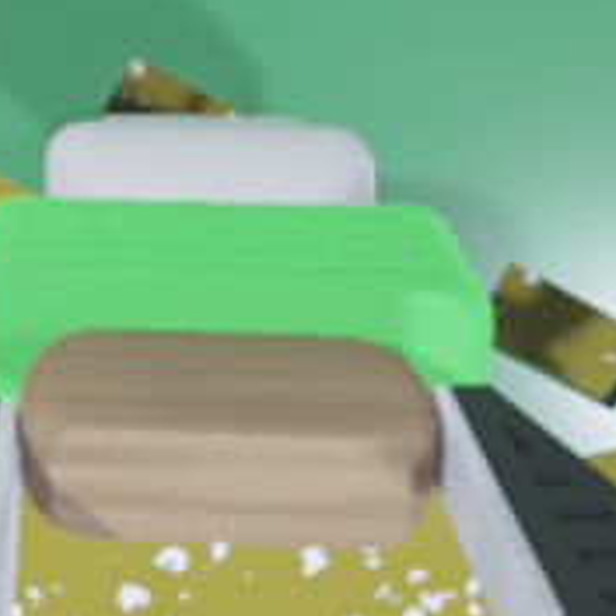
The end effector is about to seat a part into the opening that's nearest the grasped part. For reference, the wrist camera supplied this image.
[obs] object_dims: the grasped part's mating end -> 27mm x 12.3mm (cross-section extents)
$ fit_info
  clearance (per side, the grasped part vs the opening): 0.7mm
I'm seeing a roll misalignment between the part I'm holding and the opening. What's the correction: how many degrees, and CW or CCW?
30° CW
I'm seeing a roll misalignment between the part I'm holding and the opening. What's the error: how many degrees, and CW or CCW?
30° CCW
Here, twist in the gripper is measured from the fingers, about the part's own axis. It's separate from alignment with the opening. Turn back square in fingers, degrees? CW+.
-2°
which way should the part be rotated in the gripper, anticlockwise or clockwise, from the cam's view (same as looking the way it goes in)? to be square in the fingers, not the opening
anticlockwise
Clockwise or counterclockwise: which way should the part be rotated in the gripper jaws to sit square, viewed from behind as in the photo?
Counterclockwise
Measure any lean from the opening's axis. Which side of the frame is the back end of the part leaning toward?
Left
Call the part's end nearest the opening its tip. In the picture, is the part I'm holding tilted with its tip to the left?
No
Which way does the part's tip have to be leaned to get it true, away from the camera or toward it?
Toward
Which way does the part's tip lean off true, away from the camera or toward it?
Away
